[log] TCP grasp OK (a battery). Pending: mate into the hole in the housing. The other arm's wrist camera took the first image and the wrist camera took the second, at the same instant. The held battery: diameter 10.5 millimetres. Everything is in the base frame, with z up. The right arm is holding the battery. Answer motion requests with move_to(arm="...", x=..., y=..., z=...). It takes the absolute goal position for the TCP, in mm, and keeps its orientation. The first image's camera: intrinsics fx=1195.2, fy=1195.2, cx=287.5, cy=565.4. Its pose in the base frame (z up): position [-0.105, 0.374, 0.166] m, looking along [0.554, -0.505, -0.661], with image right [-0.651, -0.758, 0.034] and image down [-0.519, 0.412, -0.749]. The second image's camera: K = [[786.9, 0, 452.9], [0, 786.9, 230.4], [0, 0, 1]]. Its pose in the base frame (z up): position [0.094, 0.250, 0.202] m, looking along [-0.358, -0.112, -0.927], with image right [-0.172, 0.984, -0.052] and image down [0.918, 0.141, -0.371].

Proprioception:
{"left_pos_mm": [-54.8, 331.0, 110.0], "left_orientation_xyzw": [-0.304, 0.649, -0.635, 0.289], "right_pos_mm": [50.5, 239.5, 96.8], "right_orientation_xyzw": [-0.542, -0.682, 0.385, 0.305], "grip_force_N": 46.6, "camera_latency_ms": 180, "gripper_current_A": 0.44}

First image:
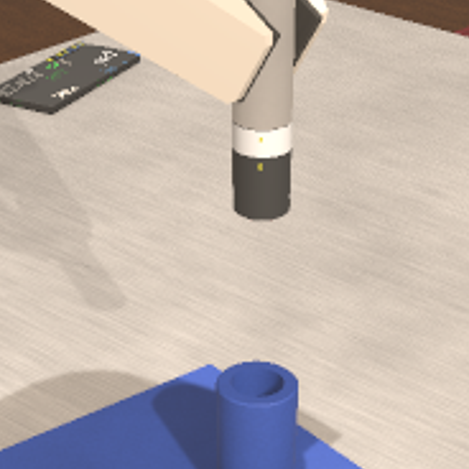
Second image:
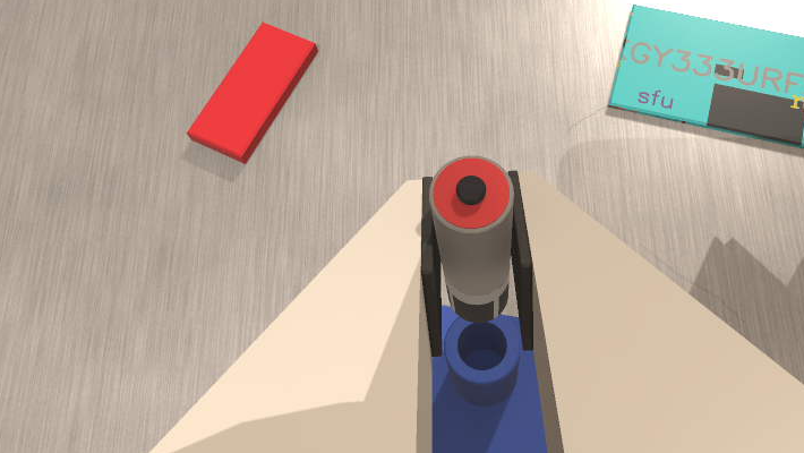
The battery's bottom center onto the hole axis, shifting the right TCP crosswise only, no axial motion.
move_to(arm="right", x=50.7, y=239.5, z=96.8)

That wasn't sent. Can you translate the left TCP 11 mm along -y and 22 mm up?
move_to(arm="left", x=-54.8, y=320.0, z=132.0)
